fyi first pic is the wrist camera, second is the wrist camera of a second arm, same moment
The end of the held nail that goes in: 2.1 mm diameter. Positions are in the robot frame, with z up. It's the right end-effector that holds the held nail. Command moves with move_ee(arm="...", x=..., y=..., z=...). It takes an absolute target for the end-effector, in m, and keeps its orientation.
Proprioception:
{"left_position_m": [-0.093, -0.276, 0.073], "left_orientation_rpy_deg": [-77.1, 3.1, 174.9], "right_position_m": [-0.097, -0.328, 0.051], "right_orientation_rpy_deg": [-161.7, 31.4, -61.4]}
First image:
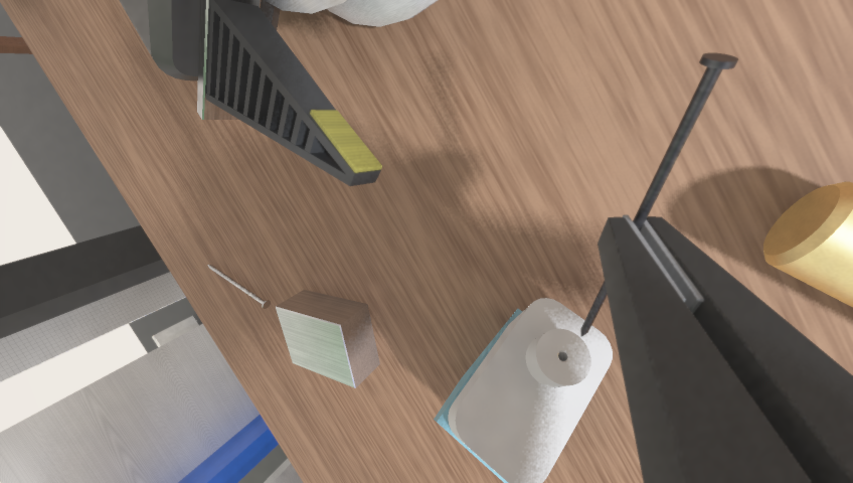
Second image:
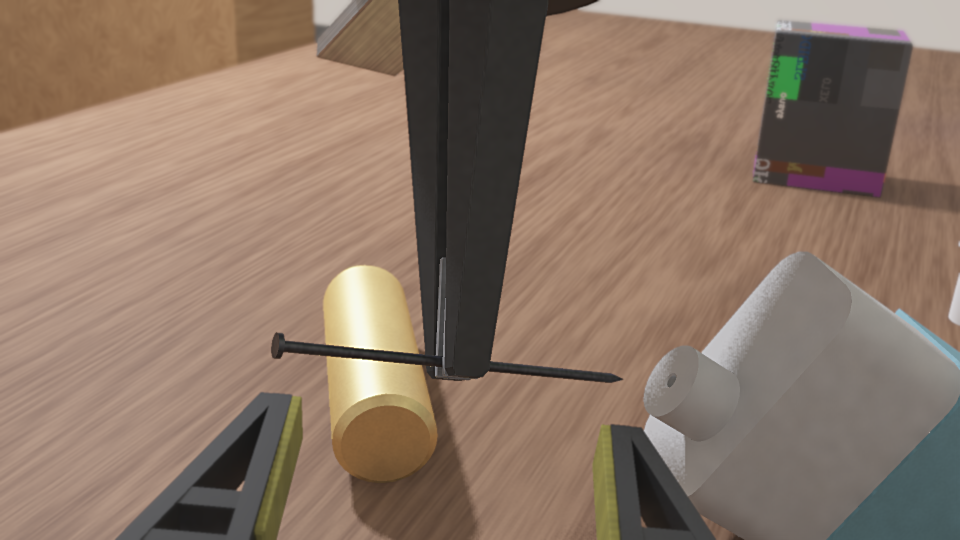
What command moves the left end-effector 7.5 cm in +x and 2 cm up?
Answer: move_ee(arm="left", x=-0.018, y=-0.276, z=0.093)
